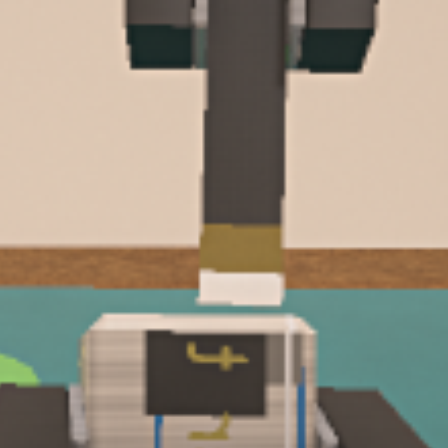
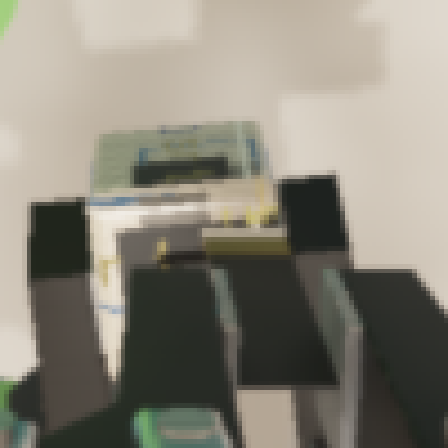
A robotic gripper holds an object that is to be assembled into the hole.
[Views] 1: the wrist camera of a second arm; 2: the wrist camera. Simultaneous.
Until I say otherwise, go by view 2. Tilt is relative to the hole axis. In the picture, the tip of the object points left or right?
left
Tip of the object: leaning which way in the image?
Left
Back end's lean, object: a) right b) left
a
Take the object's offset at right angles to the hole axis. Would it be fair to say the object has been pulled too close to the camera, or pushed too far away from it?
pulled
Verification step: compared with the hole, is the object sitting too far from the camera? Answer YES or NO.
NO
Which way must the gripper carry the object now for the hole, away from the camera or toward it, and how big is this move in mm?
Away from the camera, 4 mm.
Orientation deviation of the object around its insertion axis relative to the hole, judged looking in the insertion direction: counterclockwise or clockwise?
clockwise
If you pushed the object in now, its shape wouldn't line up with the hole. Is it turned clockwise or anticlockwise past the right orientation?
It's turned clockwise past it.
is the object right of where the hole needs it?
yes
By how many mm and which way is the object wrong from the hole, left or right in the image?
6 mm right
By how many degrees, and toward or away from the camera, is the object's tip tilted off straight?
6 degrees, away from the camera.
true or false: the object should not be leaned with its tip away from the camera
true
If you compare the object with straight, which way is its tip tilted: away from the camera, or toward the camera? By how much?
Away from the camera, 6 degrees
